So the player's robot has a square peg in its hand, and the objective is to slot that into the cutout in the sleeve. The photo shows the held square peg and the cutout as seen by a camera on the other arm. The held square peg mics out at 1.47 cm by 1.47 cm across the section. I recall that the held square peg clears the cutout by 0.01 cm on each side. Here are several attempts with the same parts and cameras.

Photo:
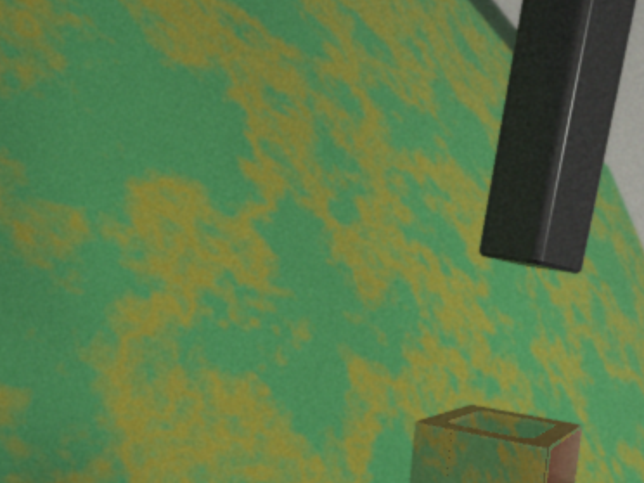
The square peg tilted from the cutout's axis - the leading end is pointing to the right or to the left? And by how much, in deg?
Left, 4°
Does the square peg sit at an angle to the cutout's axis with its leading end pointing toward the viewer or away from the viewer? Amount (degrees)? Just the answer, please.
Away, 1°
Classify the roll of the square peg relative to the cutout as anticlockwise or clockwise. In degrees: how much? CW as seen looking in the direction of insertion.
Clockwise, 19°
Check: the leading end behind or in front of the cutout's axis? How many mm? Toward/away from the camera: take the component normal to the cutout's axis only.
Behind, 4.1 mm

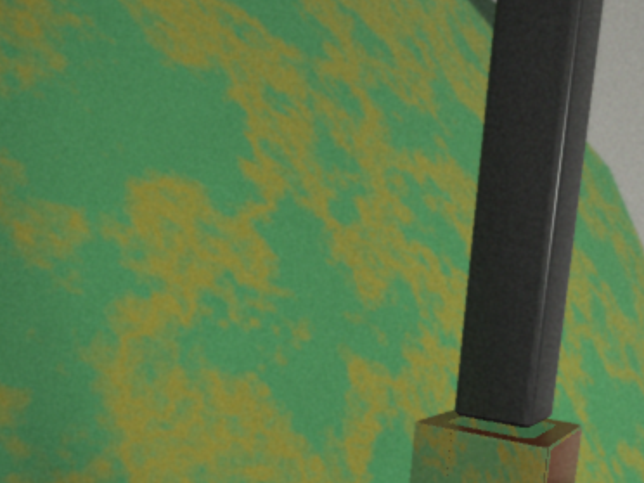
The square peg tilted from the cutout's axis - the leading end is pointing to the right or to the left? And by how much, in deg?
0°
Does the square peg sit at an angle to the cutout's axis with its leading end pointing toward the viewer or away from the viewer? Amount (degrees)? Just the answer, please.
0°
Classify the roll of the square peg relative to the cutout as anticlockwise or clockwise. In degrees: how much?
0°
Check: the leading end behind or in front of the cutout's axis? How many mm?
0.0 mm

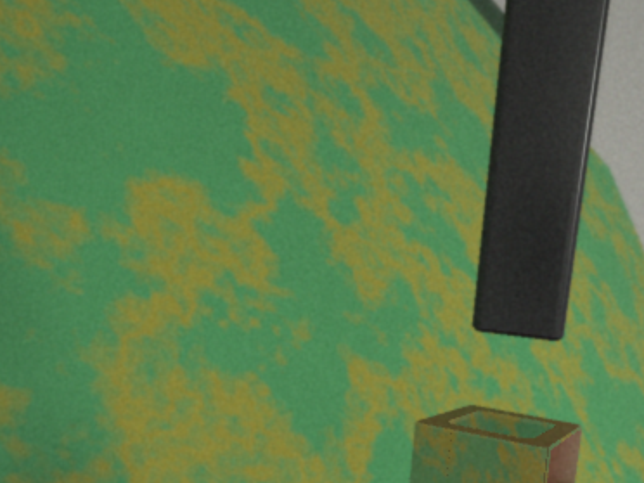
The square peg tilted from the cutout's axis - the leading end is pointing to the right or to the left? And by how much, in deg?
0°
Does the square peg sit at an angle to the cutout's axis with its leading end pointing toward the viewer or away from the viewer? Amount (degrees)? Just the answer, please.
Away, 5°
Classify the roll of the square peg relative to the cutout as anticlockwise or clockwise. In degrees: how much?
Anticlockwise, 16°
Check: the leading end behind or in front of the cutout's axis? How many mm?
In front, 6.6 mm

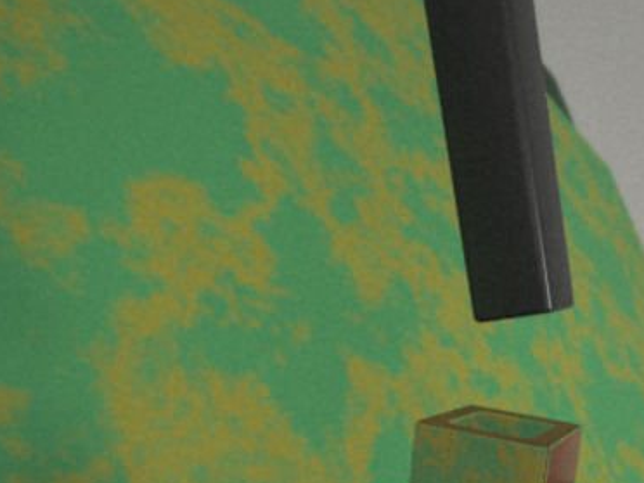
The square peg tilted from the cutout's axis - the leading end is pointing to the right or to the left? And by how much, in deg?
Right, 15°
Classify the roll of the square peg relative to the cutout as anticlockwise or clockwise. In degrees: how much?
Clockwise, 2°
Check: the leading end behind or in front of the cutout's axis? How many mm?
In front, 1.0 mm

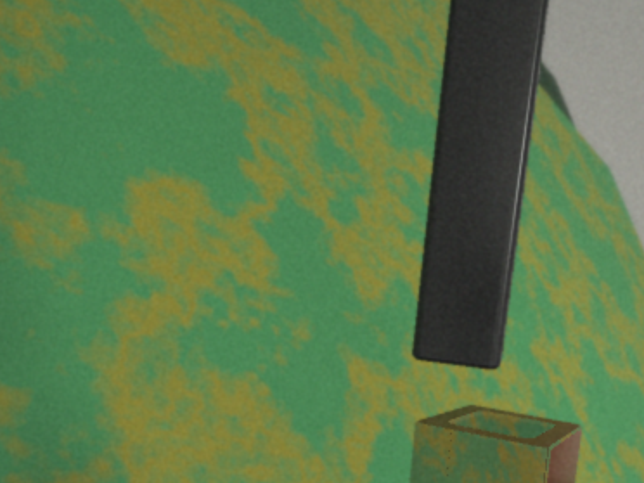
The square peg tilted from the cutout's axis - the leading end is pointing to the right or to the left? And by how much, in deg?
Left, 1°
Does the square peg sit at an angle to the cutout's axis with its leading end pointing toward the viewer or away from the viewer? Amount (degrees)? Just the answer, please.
0°
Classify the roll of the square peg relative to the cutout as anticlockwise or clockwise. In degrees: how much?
Anticlockwise, 19°
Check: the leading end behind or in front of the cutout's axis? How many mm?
In front, 3.4 mm

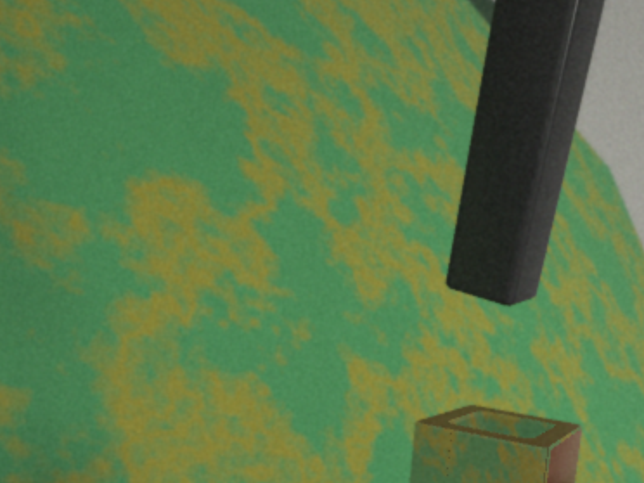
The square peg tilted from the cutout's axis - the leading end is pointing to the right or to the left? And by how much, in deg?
Left, 6°
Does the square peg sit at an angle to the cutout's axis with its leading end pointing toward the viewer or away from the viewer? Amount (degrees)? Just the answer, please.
Away, 13°
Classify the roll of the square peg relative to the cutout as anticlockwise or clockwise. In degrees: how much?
Clockwise, 1°
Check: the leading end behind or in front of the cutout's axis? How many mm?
Behind, 12.0 mm

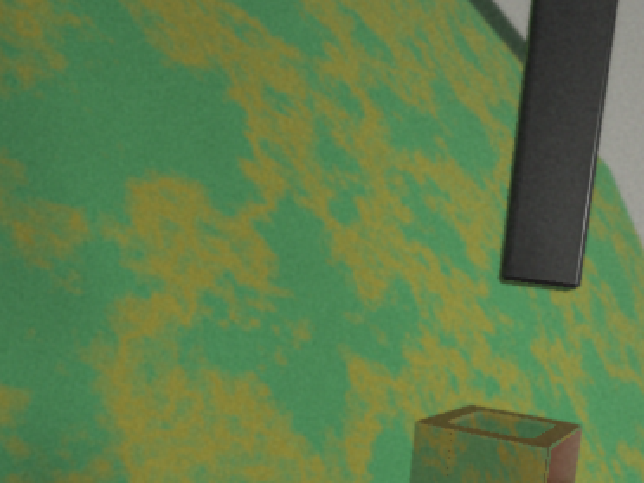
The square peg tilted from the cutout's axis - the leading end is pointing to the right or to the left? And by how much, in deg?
0°
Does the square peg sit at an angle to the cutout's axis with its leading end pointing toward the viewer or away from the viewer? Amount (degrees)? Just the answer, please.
Toward, 2°
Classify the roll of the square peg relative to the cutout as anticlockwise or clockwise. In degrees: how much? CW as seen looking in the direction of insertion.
Anticlockwise, 24°
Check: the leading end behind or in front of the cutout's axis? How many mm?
Behind, 8.9 mm

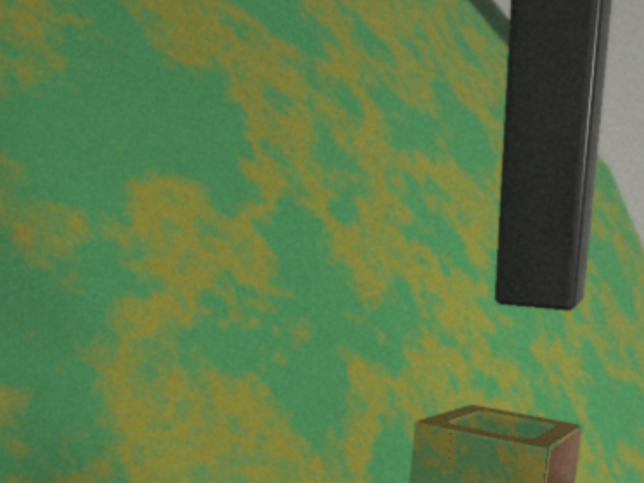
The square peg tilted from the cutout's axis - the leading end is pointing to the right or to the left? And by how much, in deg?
Right, 3°
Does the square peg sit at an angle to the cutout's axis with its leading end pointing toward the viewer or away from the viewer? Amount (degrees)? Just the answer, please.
Away, 8°
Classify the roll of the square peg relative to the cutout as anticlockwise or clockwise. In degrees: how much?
Anticlockwise, 7°
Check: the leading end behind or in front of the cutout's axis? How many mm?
Behind, 5.7 mm
